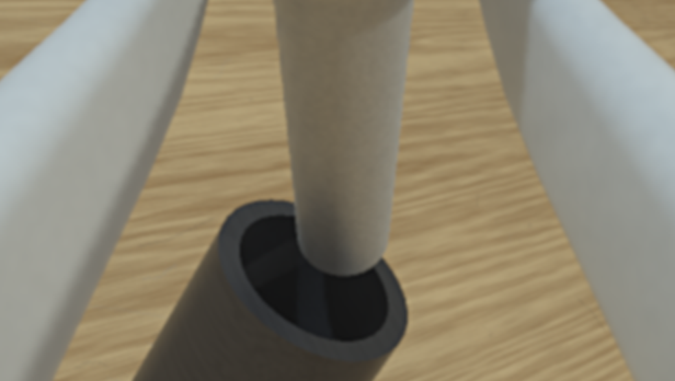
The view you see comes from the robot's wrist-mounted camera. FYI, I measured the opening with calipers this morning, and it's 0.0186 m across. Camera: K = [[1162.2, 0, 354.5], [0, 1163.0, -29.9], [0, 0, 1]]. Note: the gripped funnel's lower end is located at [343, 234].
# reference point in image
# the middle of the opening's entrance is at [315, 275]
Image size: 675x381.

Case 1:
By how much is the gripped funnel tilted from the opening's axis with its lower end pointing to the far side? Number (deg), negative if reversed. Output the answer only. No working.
29

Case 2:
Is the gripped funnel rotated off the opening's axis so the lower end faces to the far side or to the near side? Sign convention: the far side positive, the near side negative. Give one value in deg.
29

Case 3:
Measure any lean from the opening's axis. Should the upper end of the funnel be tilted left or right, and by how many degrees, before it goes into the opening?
Right, 17 degrees

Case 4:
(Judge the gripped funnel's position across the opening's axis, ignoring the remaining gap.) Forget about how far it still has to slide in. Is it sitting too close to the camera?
No

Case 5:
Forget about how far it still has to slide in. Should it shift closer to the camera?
Yes
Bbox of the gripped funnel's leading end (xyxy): [298, 196, 388, 275]
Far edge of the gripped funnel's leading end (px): [358, 198]
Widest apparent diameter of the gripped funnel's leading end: 91 px
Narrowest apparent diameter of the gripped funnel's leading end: 79 px
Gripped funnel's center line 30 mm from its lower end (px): [343, 65]
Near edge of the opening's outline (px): [285, 320]
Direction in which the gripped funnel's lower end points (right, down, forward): [-0.01, 0.70, 0.71]
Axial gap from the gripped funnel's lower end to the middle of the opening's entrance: 3.0 mm
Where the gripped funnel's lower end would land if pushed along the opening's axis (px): [331, 253]
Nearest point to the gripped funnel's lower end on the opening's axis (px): [327, 256]
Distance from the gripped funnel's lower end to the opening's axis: 5.3 mm
